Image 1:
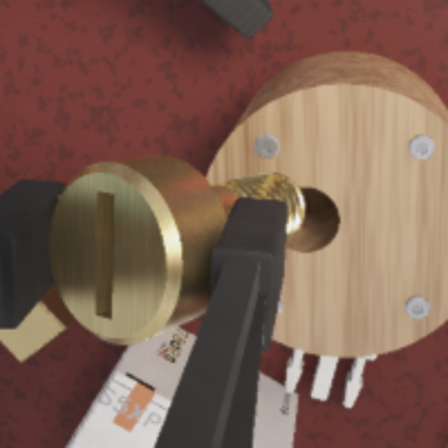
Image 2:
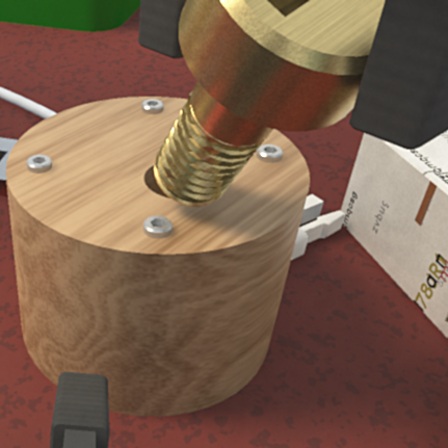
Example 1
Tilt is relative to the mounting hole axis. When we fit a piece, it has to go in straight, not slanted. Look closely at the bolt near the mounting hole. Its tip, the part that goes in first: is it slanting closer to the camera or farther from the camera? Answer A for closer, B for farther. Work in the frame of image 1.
B
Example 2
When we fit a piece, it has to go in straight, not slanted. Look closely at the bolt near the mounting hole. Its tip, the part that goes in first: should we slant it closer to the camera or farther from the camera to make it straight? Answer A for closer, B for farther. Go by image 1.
A
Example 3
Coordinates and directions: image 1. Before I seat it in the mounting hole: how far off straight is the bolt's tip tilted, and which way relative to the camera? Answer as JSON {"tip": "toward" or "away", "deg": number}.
{"tip": "away", "deg": 4}
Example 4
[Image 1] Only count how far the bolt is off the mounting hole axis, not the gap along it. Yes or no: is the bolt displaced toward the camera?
Yes
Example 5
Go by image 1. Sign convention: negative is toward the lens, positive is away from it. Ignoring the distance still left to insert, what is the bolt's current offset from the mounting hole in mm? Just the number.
-4
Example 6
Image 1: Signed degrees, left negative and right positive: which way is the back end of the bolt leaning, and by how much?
-29°
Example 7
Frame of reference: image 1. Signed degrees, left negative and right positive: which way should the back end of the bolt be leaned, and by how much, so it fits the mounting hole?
+29°
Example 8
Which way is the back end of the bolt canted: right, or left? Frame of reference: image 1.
It's canted left.
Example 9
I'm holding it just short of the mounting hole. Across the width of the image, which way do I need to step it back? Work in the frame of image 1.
To the right.
